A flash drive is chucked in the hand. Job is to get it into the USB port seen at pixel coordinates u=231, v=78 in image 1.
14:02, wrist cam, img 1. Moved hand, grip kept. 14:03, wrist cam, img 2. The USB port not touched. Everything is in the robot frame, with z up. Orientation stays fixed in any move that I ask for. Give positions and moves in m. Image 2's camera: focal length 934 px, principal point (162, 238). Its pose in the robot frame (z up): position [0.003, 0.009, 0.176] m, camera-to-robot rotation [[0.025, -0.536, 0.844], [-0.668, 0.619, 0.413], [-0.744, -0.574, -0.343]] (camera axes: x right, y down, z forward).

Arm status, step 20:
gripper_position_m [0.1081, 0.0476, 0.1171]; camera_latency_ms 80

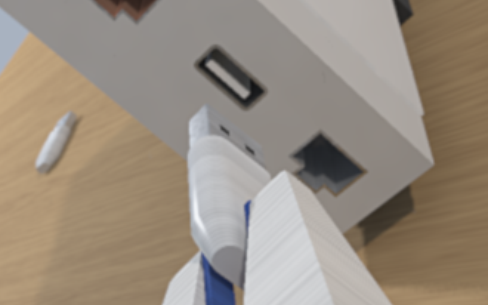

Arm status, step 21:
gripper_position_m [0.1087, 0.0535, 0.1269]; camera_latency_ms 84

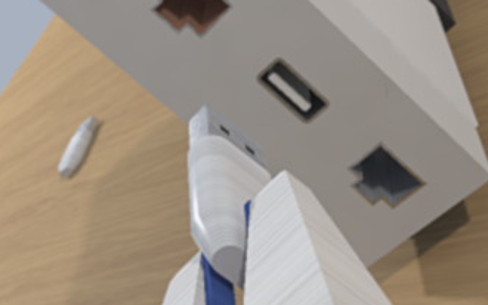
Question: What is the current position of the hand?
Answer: [0.1087, 0.0535, 0.1269]
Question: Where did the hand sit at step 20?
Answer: [0.1081, 0.0476, 0.1171]
